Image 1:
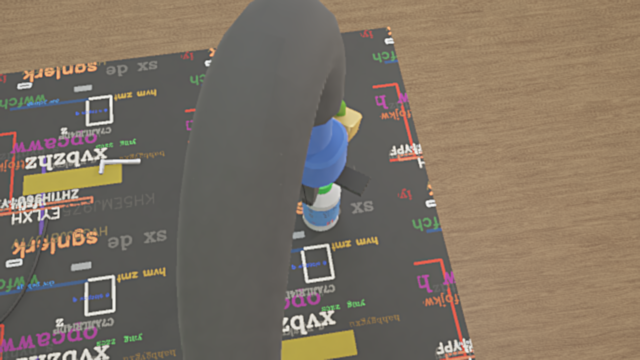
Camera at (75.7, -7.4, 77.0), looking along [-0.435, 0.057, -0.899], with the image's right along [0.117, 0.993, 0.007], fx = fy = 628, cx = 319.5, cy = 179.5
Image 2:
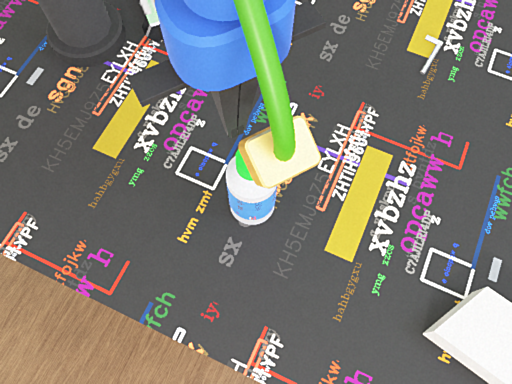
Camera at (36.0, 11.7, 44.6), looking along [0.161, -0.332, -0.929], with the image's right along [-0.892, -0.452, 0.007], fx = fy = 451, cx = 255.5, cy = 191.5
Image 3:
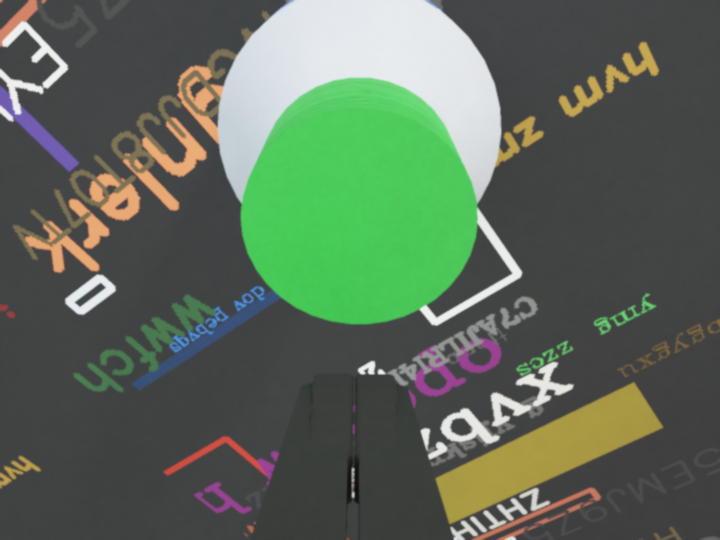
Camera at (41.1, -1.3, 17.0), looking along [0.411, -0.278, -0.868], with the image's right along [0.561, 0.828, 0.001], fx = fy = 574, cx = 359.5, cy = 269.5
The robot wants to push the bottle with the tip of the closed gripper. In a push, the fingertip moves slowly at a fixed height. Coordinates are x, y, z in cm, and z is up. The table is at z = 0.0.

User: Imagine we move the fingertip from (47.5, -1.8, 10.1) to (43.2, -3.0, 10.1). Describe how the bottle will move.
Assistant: It starts to tip over.
